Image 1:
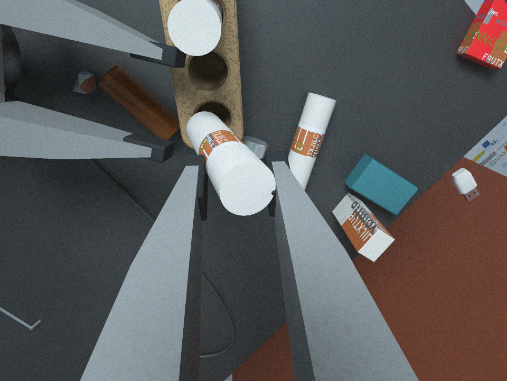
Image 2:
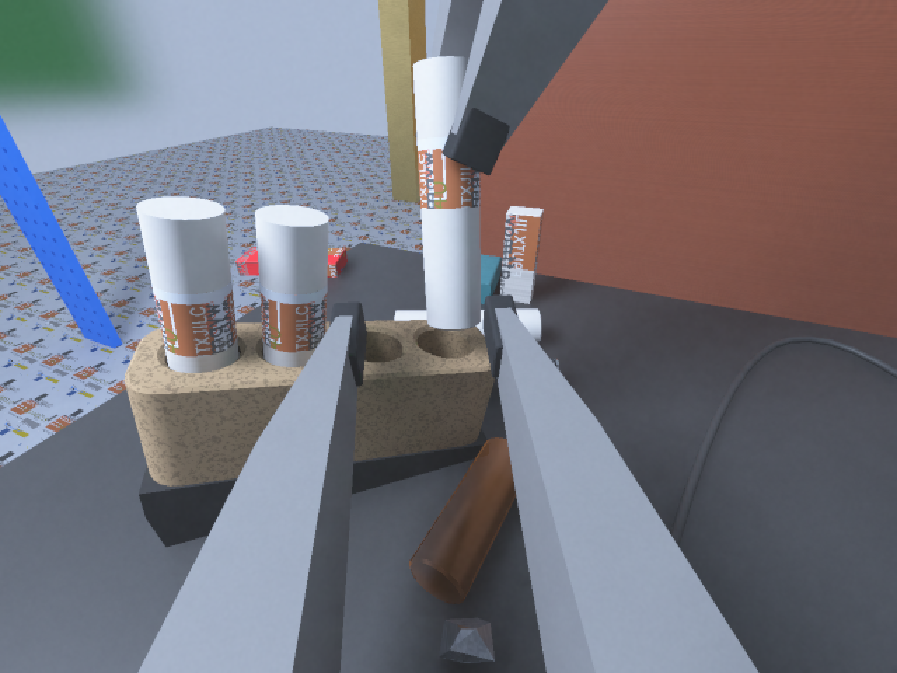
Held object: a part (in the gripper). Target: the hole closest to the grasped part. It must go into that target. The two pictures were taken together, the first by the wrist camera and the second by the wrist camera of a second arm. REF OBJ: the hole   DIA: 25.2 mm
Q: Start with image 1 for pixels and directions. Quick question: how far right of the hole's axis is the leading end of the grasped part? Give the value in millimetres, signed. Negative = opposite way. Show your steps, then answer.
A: Leading end at (204, 129), hole at (213, 120)
Gap along the axis ≈ 12.4 mm
Pushed straight in, it lands at (205, 121)
Its miss has a component of 7.6 px left
Scale that way ≈ 1.47 px/mm
Offset = 7.6 / 1.47 = 5.2 mm
So: -5.2
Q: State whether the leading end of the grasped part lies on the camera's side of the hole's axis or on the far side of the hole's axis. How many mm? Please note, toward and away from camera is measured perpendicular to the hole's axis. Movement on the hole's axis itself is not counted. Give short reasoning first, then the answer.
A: Image 1: leading end at (204, 129), hole at (213, 120)
Image 2: leading end at (454, 323), hole at (444, 340)
Let g be the gap along the axis, d the offset away from image 1's camera, and s the offset to the right in image 1
s ≈ -5.2 mm
In image 1 it looks 5.9 mm out along the axis: 0.37 g + 0.93 d + 0.03 s = 5.9
In image 2 it looks 8.2 mm out along the axis: 0.86 g + 0.12 d + 0.5 s = 8.2
Solving: g = 12.3 mm, d = 1.6 mm
So: Far side, 1.6 mm
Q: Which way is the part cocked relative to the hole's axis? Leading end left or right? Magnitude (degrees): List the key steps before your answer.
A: Leading end at (204, 129)
50 mm back along its center line: (221, 152)
If it were straight, that would be at (199, 166)
The difference has a component of 20.5 px right
At about 1.92 px/mm, that's 20.5 / 1.92 = 10.7 mm
Its rear end leans asin(10.7 / 50) = 12° that way, so its leading end points left
So: Left, 12°
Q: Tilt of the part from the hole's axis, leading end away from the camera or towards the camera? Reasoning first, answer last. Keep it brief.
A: Leading end at (204, 129)
50 mm back along its center line: (221, 152)
If it were straight, that would be at (199, 166)
The difference has a component of 14.7 px towards the camera
At about 1.68 px/mm, that's 14.7 / 1.68 = 8.8 mm
Its rear end leans asin(8.8 / 50) = 10° that way, so its leading end points away from the camera
So: Away
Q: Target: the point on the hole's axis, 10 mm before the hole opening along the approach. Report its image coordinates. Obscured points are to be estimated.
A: (212, 126)
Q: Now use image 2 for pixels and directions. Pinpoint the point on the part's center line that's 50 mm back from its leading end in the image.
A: (450, 203)
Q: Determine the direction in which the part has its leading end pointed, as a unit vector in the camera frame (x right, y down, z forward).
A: [0.04, 0.94, 0.34]
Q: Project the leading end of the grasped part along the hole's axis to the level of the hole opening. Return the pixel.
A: (449, 346)
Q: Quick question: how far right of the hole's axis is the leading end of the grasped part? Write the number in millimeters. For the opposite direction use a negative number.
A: 2.7
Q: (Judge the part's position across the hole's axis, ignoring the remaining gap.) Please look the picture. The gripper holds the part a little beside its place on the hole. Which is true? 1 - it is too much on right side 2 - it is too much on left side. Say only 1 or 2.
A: 1
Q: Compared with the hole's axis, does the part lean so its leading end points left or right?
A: Right
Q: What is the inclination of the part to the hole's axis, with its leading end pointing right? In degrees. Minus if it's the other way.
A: 13
